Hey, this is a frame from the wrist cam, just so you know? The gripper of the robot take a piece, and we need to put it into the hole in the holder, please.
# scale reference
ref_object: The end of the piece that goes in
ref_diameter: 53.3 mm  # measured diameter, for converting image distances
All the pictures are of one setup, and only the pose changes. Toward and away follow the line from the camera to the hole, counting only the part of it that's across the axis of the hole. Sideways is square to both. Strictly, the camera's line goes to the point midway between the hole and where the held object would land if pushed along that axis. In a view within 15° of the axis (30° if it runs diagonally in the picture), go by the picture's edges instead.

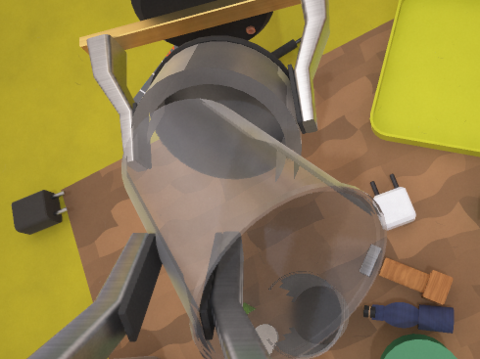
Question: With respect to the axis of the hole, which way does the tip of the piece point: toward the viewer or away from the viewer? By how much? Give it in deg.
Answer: 14.6° away

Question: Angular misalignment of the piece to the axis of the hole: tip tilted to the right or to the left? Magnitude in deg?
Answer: 29.0° left

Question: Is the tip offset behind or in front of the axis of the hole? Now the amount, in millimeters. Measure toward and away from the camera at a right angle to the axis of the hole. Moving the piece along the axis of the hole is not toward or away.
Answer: 1 mm in front

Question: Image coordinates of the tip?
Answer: [191, 163]

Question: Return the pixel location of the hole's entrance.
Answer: [217, 150]

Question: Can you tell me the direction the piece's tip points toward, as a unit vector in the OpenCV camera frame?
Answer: [-0.56, -0.49, 0.67]

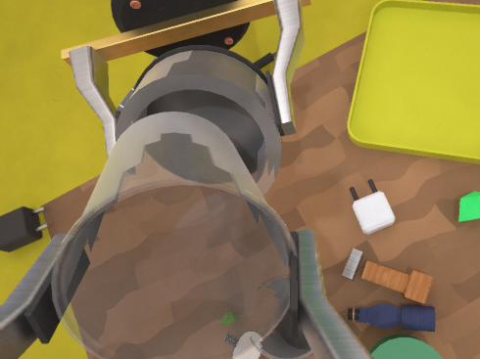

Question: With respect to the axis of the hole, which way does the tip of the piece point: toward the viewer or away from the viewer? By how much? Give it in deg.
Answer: 11.8° away

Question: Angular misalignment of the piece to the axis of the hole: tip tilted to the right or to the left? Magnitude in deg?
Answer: 8.0° left

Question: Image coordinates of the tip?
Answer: [177, 173]

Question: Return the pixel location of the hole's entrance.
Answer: [200, 153]

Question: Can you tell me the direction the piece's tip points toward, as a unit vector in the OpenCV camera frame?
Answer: [-0.29, -0.44, 0.85]

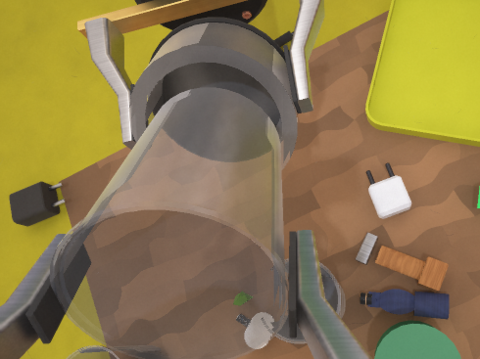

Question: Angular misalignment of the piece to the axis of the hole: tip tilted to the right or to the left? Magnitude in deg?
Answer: 0.4° right

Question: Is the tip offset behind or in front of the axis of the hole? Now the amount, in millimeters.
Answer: 1 mm in front

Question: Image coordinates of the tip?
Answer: [216, 148]

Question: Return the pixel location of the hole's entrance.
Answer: [215, 129]

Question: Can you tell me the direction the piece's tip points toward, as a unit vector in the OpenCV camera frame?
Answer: [-0.04, -0.61, 0.79]
